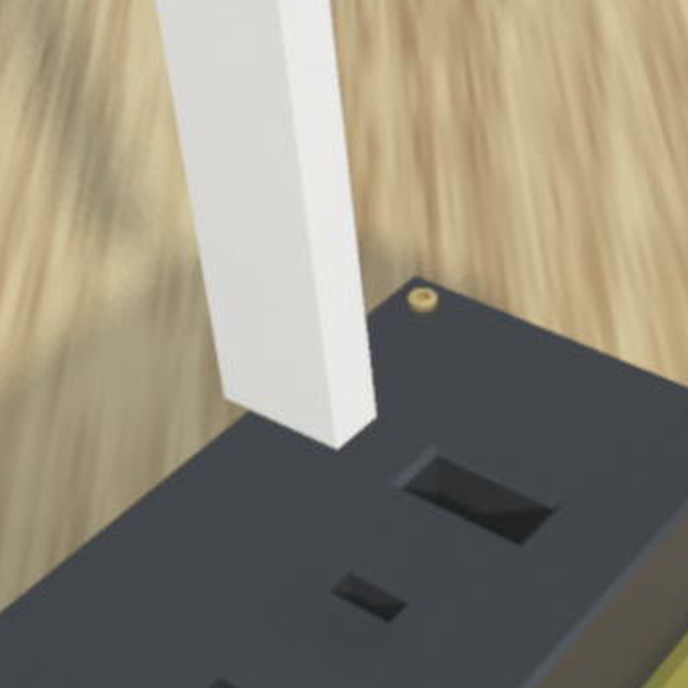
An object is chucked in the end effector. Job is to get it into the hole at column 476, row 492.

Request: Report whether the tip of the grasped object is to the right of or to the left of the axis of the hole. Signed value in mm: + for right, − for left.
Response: -19.7

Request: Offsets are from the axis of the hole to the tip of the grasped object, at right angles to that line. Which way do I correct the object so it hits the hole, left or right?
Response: right

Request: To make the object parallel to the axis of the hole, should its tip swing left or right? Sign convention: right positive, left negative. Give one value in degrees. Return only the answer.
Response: -2.4

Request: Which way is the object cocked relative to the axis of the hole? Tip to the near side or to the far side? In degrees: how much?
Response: 1.8° to the near side

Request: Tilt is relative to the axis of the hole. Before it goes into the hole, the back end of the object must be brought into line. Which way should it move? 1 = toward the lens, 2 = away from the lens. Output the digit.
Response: 1

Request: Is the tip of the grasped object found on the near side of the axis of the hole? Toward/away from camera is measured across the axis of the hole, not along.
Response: yes

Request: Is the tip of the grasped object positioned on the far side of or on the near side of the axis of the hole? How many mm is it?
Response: 7.4 mm to the near side

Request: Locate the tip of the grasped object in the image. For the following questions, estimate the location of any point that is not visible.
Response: (300, 411)

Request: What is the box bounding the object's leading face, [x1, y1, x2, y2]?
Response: [234, 377, 367, 448]

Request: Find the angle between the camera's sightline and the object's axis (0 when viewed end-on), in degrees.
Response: 52.2

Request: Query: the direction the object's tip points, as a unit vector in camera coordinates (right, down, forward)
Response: [0.07, 0.81, 0.58]

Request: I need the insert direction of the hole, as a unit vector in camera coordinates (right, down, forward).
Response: [0.03, 0.79, 0.61]

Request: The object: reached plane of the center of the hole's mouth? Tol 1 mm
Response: no

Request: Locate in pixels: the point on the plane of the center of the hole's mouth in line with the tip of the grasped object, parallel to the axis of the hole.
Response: (312, 545)
